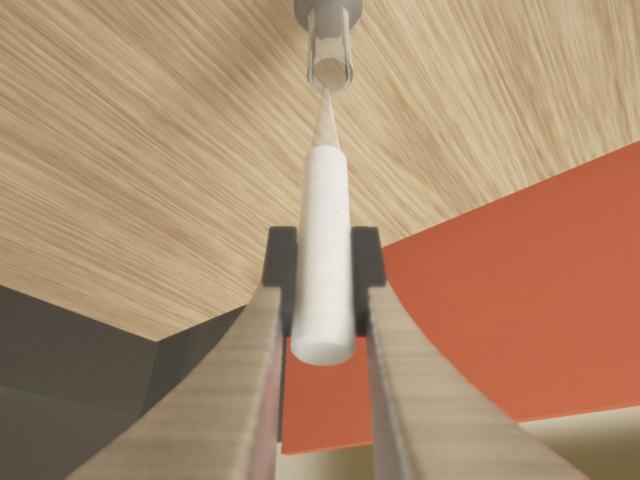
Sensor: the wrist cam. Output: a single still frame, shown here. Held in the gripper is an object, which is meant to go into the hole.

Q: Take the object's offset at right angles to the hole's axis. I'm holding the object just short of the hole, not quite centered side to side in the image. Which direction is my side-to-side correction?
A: Rightward.
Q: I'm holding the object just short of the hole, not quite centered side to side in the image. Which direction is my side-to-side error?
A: Leftward.
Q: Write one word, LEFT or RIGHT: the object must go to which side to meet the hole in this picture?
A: RIGHT
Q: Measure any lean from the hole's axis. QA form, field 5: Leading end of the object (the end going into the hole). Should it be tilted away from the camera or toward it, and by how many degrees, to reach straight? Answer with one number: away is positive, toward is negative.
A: -3°
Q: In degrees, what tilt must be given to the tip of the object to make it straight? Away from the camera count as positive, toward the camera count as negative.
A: -3°
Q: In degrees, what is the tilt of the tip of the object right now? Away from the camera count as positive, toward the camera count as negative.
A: +3°
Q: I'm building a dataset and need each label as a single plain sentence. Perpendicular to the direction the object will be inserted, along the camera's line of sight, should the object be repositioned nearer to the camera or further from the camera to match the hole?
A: It should be repositioned nearer to the camera.
